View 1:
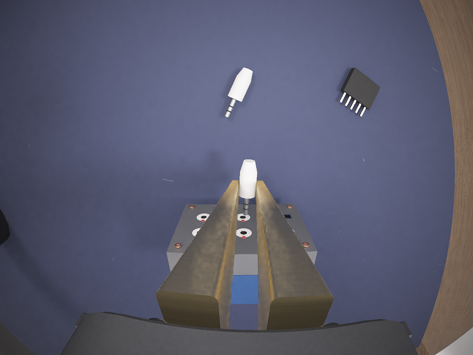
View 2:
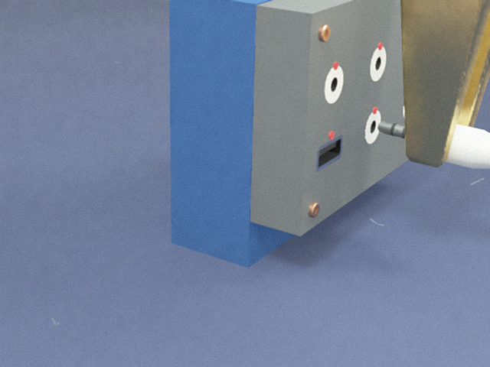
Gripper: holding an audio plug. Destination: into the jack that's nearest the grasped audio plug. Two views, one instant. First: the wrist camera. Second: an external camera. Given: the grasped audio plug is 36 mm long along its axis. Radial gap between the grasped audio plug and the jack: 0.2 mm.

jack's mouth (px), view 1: (242,217)
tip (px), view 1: (245,214)
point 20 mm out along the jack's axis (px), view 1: (243,189)
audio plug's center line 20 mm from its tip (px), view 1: (247,186)
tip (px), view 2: (379,126)
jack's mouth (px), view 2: (373,127)
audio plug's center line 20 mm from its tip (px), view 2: (446,142)
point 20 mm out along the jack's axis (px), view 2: (440,141)
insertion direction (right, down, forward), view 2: [-0.84, -0.23, 0.50]
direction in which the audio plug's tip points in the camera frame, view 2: [-0.81, -0.24, 0.53]
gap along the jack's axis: 2.7 mm
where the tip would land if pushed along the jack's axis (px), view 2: (370,124)
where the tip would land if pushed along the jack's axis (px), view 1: (245,218)
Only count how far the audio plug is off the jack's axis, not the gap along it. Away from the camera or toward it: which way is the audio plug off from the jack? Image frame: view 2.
toward
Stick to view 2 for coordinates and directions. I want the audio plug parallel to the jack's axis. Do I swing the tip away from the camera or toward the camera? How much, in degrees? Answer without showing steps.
3 degrees toward
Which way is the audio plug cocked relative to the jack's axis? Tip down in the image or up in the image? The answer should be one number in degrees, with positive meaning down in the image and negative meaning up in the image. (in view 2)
-1
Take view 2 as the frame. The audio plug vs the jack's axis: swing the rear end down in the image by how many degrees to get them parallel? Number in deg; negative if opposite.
-1
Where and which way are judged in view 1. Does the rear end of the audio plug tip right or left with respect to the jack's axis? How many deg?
3 degrees right
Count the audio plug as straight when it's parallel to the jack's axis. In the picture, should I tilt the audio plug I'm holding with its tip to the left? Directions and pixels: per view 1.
No
